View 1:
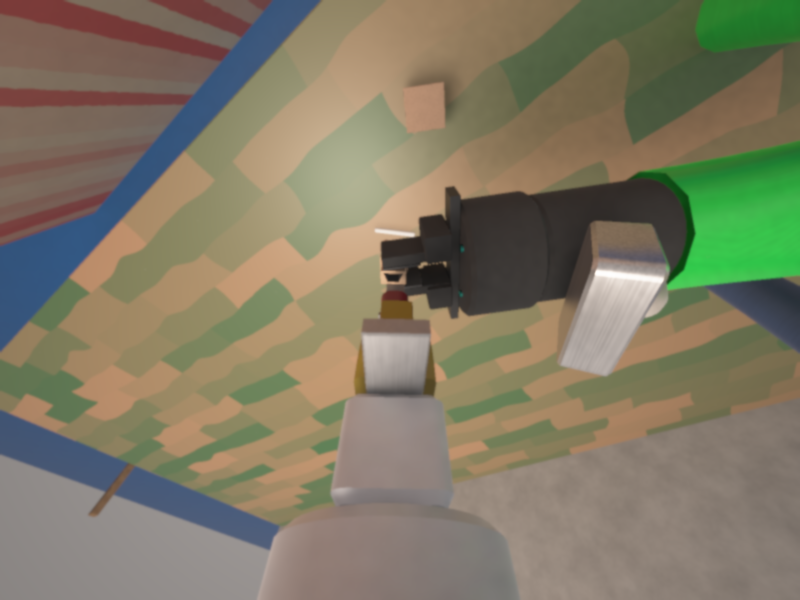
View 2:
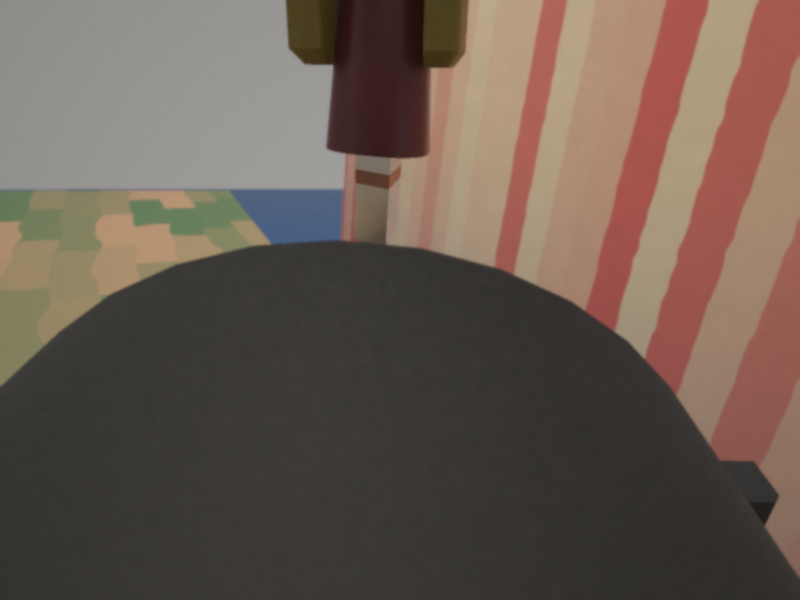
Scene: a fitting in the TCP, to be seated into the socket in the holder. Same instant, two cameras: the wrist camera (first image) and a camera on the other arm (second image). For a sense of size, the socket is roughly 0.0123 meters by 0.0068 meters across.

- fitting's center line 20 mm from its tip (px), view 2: (381, 108)
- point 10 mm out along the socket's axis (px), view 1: (392, 287)
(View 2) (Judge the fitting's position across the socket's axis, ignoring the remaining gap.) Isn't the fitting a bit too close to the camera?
Yes
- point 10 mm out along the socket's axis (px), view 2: (377, 233)
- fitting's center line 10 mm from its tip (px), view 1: (395, 297)
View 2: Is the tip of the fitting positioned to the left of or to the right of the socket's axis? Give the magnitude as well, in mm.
left, 0.4 mm
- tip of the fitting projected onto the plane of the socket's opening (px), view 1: (396, 278)
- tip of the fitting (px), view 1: (395, 287)
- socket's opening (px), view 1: (393, 277)
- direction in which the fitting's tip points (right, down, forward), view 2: [-0.07, 0.92, 0.40]
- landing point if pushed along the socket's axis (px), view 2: (374, 293)
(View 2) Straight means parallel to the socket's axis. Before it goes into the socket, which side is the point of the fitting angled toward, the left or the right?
It's angled toward the left.
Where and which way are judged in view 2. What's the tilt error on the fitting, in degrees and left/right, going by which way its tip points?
2° left
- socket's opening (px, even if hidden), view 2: (377, 288)
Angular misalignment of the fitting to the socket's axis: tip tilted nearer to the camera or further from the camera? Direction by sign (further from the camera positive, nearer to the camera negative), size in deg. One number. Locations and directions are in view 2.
0
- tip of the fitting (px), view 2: (374, 236)
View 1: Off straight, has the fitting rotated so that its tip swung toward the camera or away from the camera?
Away from the camera
